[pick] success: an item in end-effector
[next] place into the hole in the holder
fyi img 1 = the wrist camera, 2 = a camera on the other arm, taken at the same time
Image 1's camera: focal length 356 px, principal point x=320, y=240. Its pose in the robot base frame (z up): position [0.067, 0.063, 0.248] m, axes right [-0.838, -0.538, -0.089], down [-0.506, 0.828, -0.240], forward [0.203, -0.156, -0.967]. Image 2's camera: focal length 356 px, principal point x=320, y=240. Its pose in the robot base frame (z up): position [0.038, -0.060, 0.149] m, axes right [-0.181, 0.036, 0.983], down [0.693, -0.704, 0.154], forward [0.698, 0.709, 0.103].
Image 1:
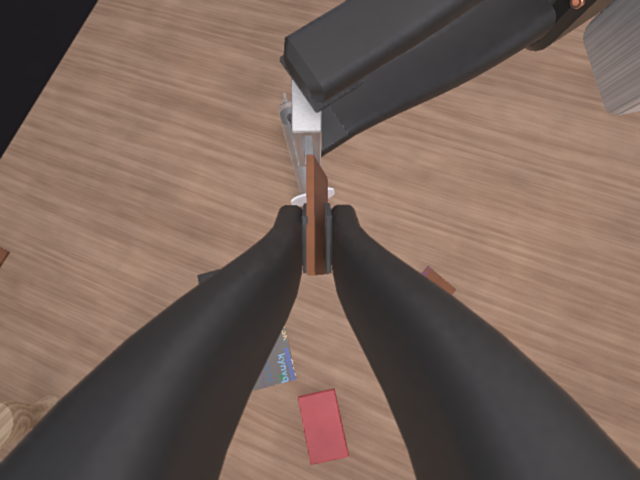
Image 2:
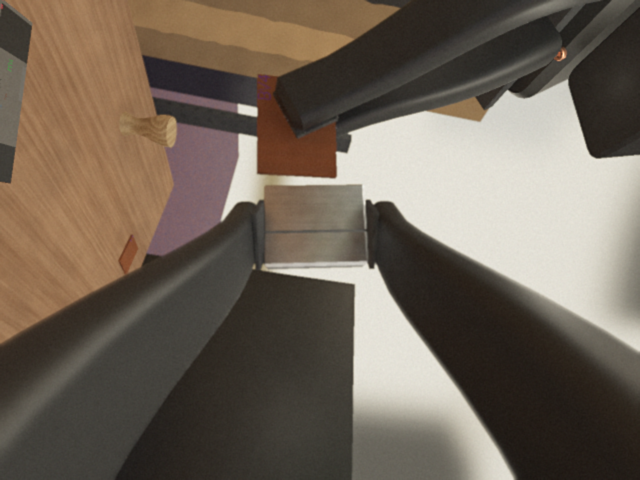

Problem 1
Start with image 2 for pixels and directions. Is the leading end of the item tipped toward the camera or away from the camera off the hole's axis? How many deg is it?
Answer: 0.0°

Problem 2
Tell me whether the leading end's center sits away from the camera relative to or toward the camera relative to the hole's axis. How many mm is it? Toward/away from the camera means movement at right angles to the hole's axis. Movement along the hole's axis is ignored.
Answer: Toward, 2.8 mm

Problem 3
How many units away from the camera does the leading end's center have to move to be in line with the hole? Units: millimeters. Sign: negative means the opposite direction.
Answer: 2.8

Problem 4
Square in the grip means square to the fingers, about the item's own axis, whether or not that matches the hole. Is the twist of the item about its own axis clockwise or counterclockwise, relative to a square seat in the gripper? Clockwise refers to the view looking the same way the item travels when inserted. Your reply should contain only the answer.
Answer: Counterclockwise

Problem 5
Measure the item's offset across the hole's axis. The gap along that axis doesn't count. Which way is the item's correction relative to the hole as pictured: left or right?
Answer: Right

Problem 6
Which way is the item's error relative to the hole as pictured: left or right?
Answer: Left

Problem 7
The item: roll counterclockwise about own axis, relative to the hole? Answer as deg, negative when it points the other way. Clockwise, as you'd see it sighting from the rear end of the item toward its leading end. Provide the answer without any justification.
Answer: 10.3

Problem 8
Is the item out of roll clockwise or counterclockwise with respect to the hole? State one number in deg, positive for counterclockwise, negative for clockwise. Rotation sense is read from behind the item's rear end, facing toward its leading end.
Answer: 10.3

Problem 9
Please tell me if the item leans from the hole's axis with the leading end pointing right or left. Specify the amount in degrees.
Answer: 0.0°
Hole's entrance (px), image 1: x=308, y=151
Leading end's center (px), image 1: x=318, y=167
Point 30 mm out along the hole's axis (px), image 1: x=309, y=257
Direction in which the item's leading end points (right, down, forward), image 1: [-0.01, -1.00, 0.09]
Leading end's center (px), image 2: x=297, y=175
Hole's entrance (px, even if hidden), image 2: x=313, y=188
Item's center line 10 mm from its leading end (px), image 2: x=297, y=144
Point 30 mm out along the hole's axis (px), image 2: x=311, y=99
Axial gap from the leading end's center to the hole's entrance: 3.0 mm
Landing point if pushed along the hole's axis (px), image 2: x=297, y=185
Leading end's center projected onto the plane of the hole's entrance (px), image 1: x=317, y=157

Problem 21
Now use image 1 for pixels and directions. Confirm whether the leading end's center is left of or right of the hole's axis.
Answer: Right

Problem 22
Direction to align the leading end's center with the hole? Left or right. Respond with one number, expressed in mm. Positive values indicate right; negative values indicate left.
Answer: -2.8
